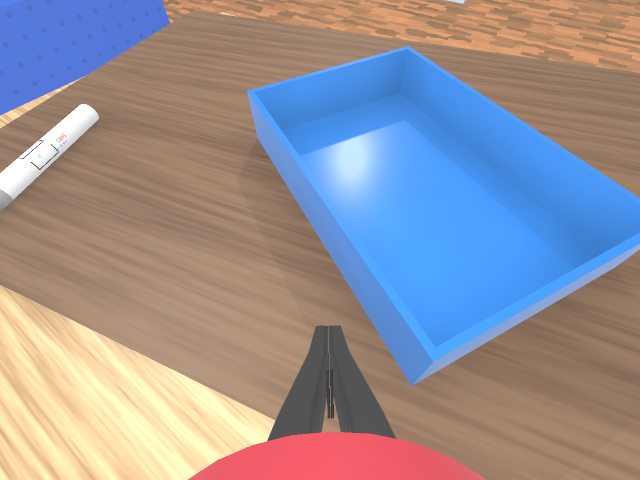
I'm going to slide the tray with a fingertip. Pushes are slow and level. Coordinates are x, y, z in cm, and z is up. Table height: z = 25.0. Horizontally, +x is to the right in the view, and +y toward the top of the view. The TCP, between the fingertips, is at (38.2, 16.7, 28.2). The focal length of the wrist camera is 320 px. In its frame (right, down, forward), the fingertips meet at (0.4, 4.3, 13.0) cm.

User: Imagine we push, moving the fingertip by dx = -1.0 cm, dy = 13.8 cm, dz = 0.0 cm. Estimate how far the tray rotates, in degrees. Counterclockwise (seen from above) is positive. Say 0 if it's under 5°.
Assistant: -12
